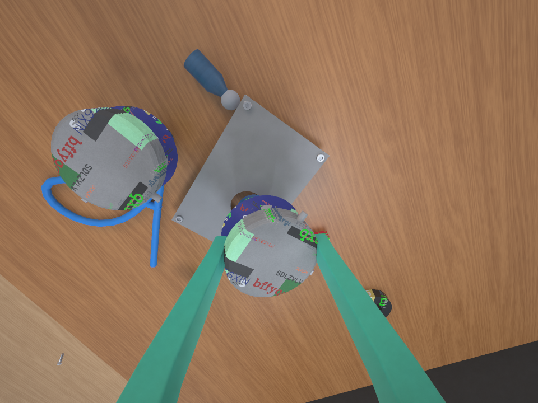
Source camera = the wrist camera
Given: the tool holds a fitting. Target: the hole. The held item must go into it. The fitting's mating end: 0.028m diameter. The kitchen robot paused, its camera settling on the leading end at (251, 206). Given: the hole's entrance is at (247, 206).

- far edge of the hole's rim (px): (245, 221)
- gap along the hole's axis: 0.3 cm
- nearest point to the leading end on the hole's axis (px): (246, 207)
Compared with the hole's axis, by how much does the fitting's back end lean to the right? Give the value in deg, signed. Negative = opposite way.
12.2
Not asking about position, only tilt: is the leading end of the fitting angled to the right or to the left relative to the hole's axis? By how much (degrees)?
left, 12.2°
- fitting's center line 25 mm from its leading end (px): (256, 219)
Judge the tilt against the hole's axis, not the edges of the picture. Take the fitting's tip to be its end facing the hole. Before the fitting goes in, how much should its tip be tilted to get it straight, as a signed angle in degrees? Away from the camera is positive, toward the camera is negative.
-2.2°
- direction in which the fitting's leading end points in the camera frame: [-0.23, -0.40, 0.88]
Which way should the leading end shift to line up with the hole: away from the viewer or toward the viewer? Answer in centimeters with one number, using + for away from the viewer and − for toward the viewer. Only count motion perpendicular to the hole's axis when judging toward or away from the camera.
0.1
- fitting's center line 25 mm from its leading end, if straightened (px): (250, 220)
